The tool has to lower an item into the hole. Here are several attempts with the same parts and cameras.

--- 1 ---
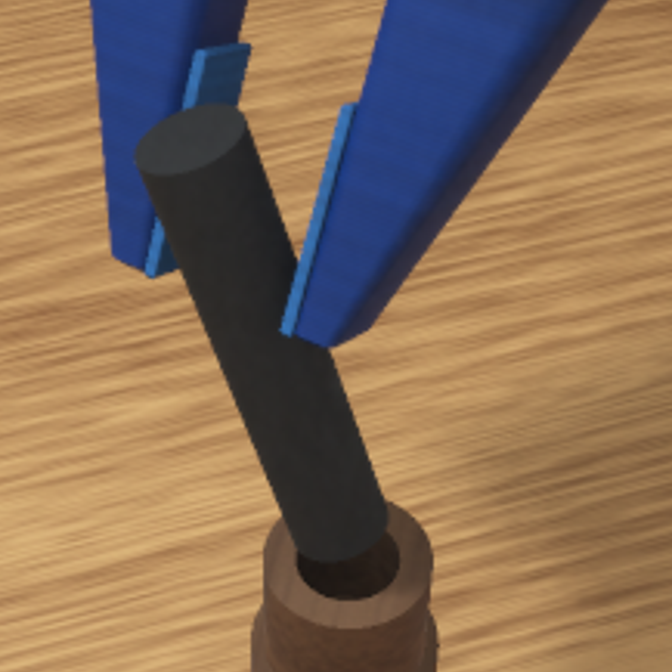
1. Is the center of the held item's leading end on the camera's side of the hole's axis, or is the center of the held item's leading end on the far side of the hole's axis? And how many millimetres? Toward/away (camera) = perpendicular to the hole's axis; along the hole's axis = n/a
1.1 mm to the far side

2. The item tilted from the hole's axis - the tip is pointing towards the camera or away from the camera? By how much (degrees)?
9° towards

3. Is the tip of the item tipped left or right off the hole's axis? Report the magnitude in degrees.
17° right

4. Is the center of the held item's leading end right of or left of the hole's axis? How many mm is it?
1.1 mm left

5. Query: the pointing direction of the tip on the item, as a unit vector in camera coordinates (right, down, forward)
[0.32, 0.67, 0.67]

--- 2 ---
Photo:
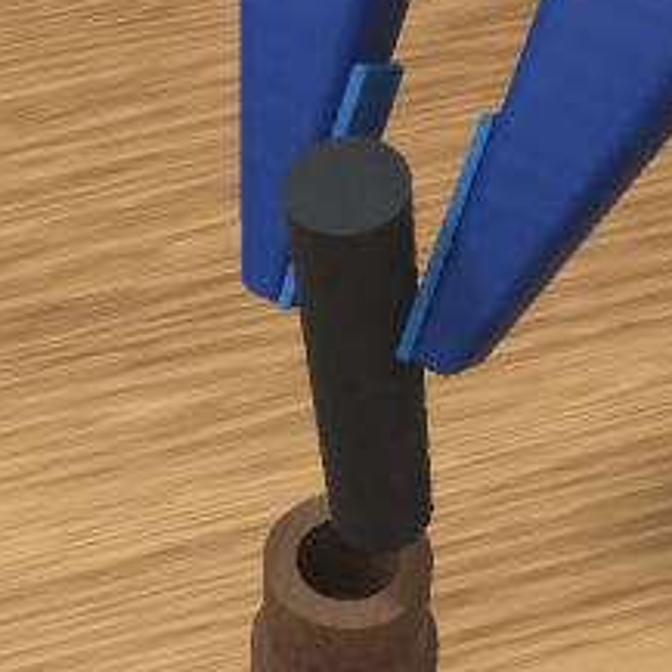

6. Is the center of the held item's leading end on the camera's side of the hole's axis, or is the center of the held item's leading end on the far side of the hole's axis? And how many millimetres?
1.2 mm to the camera's side

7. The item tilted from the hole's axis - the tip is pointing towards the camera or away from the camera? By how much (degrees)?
6° away

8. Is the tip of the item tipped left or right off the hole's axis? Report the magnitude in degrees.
5° right

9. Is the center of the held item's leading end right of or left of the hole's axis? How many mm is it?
4.2 mm right

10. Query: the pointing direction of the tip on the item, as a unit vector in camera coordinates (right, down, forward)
[0.14, 0.49, 0.86]

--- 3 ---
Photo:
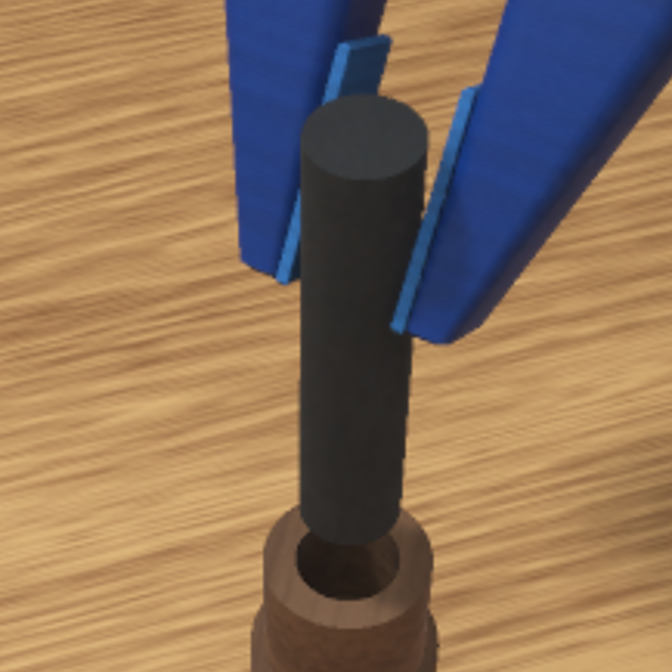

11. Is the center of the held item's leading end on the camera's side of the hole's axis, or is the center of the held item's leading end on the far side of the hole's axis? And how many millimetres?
0.0 mm

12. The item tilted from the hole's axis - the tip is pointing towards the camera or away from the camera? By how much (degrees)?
0°

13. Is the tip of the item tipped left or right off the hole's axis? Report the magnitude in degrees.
0°

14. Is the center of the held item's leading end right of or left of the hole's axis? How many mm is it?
0.0 mm

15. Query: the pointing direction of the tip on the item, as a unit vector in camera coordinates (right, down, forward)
[0.04, 0.58, 0.82]

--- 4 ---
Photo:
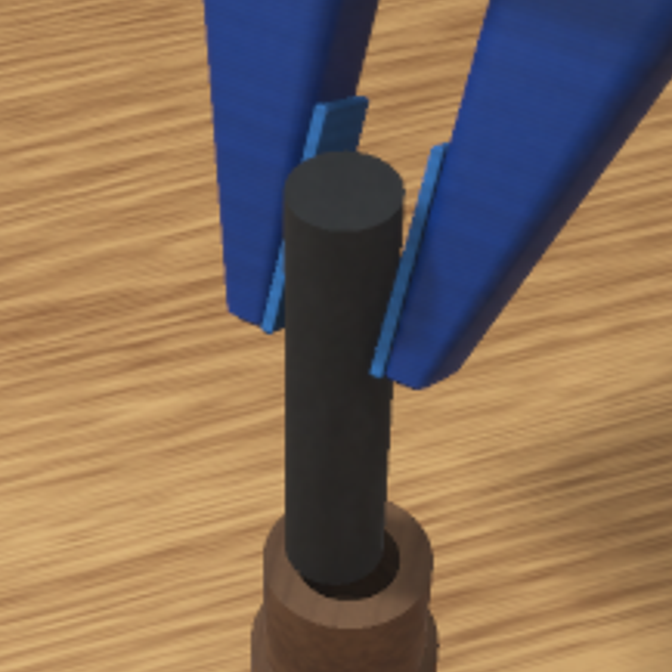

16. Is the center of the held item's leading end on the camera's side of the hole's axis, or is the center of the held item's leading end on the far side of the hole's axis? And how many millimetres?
1.3 mm to the far side

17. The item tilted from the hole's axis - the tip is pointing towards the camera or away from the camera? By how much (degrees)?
2° towards

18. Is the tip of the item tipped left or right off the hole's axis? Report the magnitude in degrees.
0°

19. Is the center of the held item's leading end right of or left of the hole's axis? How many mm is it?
1.9 mm left

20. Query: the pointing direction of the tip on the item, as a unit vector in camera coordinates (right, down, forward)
[0.04, 0.61, 0.80]

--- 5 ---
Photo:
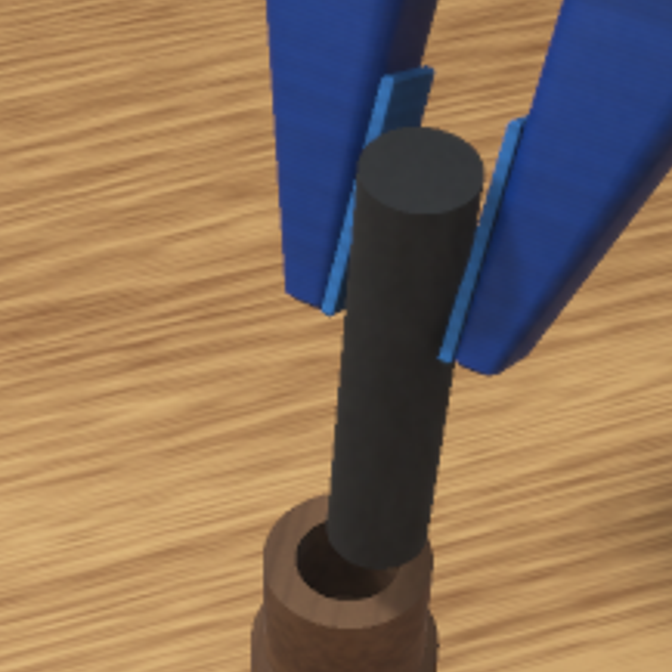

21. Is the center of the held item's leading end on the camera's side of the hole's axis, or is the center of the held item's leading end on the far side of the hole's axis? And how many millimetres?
1.7 mm to the camera's side

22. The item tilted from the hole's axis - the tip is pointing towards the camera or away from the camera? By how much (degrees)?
0°

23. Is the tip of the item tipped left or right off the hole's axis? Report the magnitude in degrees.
2° left

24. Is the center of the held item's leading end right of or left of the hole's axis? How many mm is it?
3.8 mm right

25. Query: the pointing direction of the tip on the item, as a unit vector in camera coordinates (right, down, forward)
[0.00, 0.57, 0.82]

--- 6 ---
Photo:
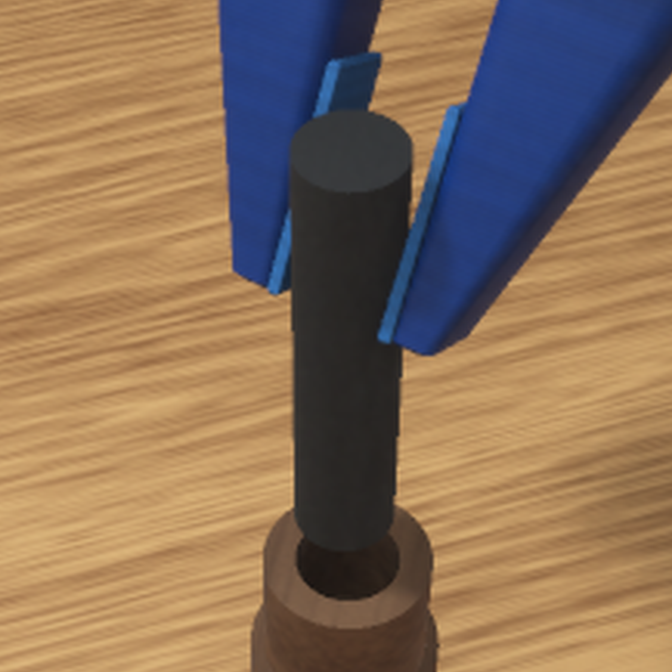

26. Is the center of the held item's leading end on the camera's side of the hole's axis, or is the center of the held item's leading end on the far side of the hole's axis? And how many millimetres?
2.4 mm to the far side

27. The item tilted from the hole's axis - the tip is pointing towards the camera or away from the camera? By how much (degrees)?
1° towards

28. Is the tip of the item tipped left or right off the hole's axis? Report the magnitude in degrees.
1° right

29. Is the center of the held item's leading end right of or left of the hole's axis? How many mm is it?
0.7 mm left

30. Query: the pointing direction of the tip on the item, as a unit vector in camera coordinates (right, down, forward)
[0.05, 0.58, 0.81]
